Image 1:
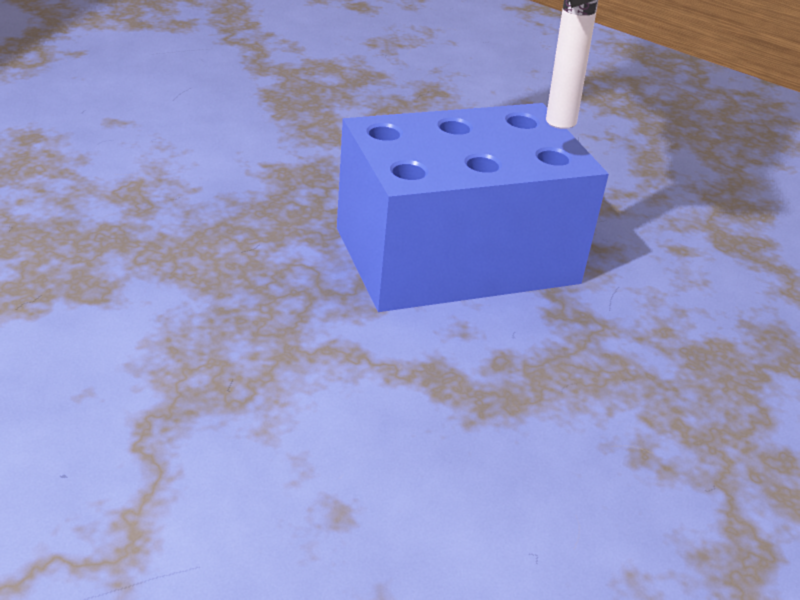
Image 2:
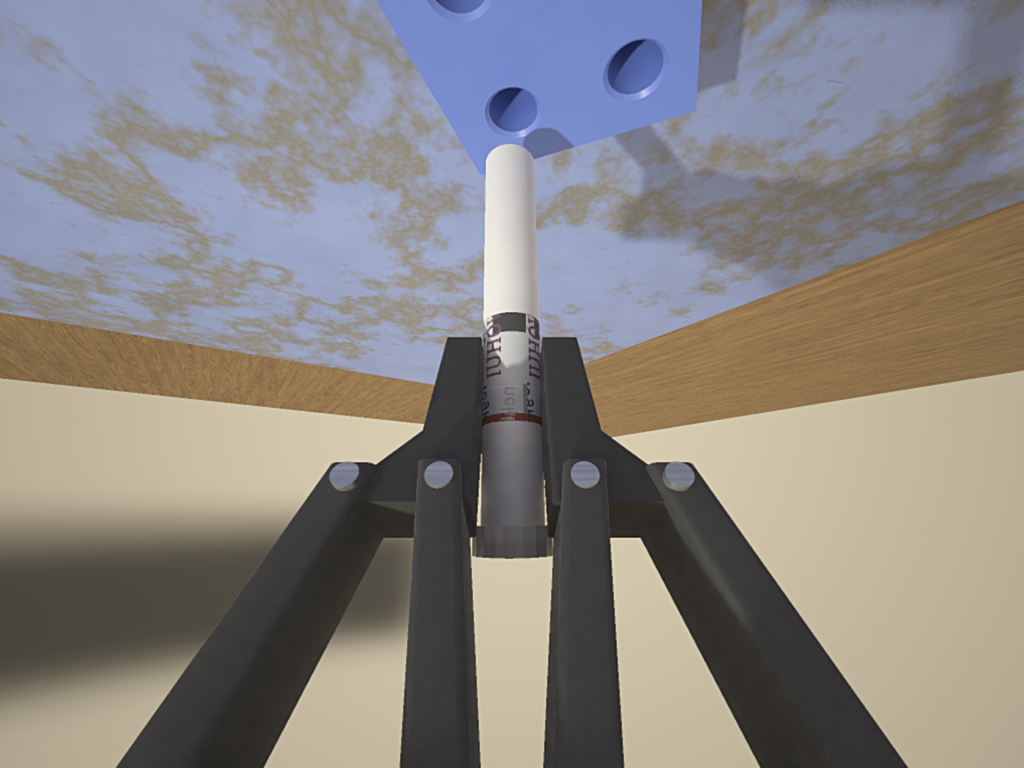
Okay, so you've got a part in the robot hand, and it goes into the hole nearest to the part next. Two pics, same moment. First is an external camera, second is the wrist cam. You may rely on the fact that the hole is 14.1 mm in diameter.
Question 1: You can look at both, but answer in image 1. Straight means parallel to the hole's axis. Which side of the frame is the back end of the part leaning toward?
Left
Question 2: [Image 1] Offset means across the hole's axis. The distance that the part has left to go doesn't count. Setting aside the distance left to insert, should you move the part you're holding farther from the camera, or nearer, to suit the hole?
Farther
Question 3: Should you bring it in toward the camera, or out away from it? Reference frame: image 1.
Out away from it
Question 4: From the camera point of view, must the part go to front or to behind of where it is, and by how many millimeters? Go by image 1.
To behind, 1 mm
